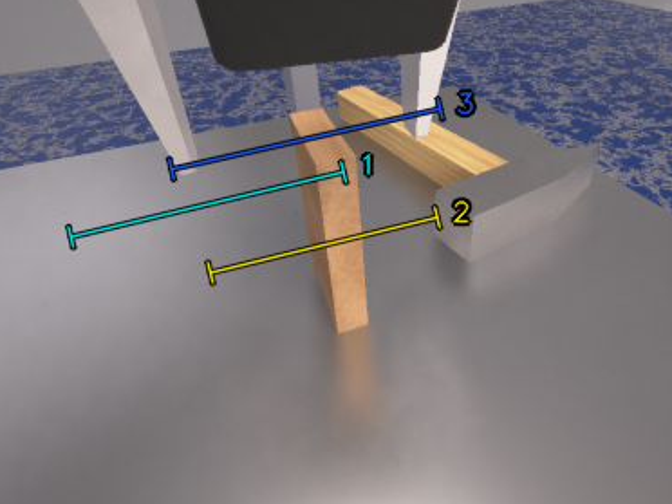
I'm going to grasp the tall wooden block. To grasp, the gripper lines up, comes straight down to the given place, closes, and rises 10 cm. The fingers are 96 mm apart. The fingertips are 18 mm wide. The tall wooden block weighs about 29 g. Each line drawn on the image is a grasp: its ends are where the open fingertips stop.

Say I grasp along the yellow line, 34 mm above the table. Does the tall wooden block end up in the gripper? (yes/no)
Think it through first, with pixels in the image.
Open fingertips: [210, 272] and [437, 217]
Way in: clear.
The fingers overlap it by 46 mm from their tips.
Width at the pads: 13 mm
Once gripped, the pads press on it head-on.
Weight: about 29 g
Center of mass: [330, 223], 5 mm horizontally from the middle of where it's gripped
The pads can hold that.
Answer: yes
